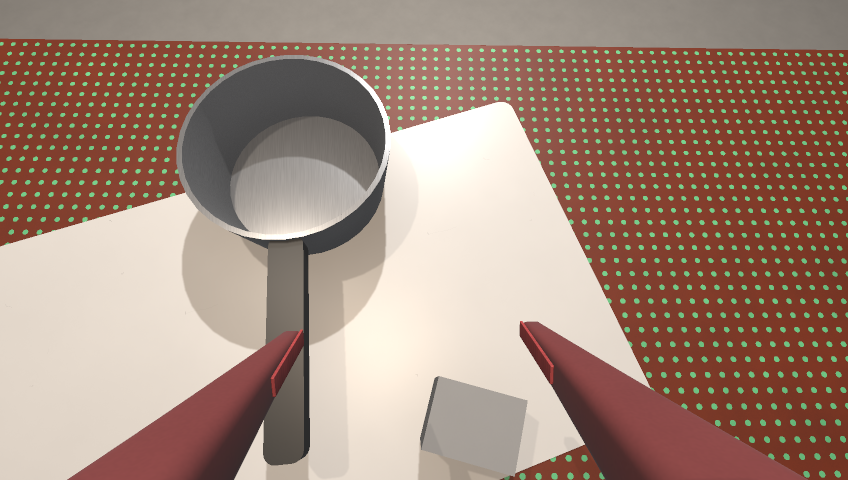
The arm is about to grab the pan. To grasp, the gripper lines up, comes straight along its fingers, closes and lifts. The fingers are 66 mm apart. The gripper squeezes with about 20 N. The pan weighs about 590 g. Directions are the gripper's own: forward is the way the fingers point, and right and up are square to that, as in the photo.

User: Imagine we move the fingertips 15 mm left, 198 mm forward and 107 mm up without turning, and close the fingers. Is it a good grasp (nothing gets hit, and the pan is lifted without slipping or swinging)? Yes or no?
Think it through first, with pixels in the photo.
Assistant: Open fingertips: (336, 80) and (429, 78)
Their height above the table: 65 mm
Way in: clear.
Between the pads: nothing. They close 2 mm short of it.
Answer: No

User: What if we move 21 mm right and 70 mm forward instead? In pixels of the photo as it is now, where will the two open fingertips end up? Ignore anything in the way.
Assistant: (383, 273) and (524, 268)

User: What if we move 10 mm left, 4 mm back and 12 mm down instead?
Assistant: (271, 382) and (490, 372)
